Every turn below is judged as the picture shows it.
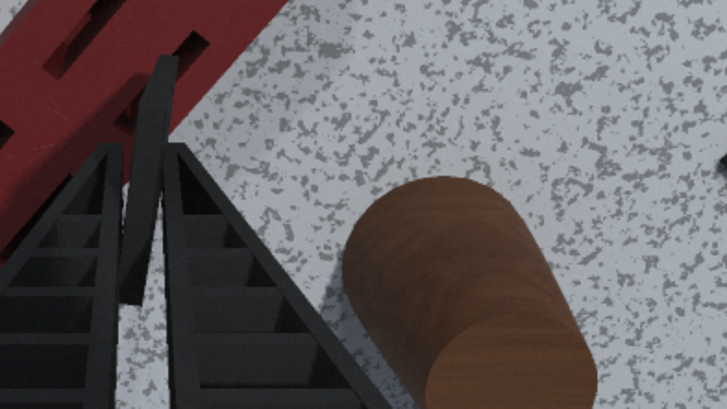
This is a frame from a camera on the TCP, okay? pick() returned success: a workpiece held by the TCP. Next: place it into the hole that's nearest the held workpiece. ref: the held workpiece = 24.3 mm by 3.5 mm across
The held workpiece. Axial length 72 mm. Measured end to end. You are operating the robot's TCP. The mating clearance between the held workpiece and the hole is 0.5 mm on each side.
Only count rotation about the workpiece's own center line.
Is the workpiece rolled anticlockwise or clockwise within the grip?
Clockwise
